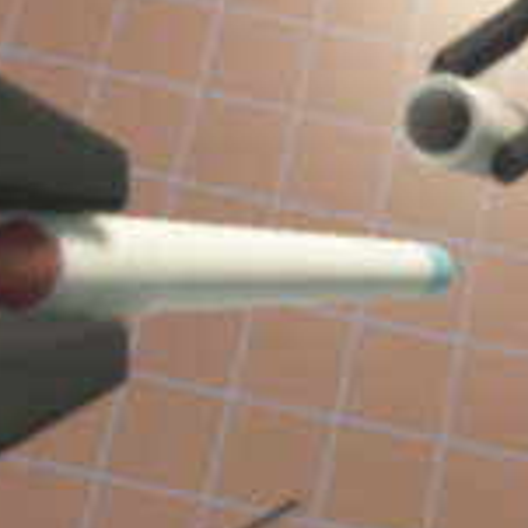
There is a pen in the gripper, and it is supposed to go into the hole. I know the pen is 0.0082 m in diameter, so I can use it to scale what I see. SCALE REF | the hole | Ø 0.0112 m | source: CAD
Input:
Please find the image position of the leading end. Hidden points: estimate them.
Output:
(428, 270)
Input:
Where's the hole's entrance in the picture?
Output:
(437, 121)
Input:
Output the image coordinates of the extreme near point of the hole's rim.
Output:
(471, 125)
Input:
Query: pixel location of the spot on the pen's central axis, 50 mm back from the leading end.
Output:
(338, 269)
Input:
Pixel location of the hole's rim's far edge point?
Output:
(405, 116)
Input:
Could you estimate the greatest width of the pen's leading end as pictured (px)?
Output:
39 px
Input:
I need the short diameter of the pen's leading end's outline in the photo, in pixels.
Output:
38 px
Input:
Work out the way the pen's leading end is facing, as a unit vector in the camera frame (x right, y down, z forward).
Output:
[0.28, 0.01, 0.96]
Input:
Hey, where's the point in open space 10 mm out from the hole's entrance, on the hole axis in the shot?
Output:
(419, 115)
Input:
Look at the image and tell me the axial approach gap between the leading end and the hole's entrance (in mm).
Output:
3 mm
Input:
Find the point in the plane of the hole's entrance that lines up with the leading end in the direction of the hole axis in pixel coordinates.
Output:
(434, 270)
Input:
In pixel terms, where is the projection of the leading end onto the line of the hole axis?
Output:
(431, 119)
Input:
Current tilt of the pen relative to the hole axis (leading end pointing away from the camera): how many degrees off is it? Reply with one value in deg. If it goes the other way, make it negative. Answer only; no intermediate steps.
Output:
+4
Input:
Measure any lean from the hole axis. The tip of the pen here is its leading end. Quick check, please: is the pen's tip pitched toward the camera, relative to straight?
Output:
No
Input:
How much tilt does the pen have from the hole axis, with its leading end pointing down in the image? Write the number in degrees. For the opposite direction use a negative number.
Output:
+1
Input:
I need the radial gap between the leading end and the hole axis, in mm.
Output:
24 mm
